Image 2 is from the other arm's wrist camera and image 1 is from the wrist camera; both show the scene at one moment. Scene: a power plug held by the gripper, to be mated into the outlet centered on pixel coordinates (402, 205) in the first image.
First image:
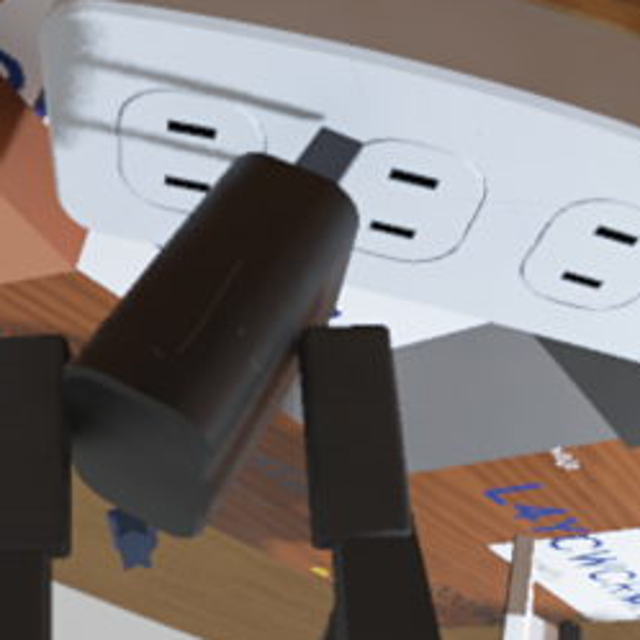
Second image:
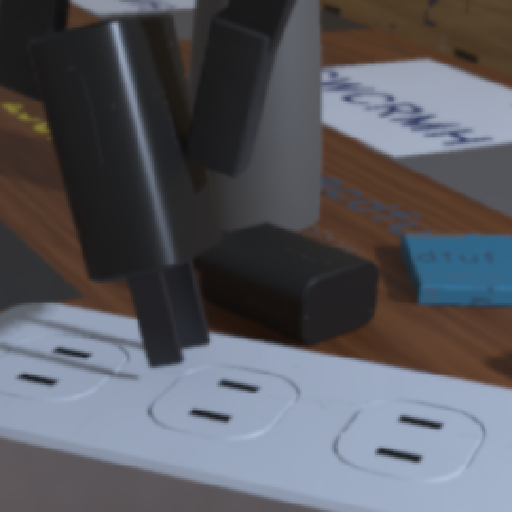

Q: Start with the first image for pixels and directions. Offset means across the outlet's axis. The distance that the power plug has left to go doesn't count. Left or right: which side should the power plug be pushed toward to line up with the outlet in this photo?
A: right

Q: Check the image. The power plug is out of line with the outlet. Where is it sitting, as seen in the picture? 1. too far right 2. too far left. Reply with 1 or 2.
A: 2

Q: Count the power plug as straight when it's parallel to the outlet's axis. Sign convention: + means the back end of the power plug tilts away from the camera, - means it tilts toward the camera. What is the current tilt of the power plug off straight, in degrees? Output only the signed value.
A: -9

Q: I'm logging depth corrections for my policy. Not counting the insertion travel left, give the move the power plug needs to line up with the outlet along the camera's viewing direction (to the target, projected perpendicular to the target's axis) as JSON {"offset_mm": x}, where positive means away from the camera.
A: {"offset_mm": 9}

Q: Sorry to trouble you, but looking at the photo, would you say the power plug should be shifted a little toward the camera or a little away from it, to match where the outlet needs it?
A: away

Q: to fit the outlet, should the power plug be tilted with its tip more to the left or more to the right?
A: left

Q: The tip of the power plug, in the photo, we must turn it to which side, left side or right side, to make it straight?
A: left

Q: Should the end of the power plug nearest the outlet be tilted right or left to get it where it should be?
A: left
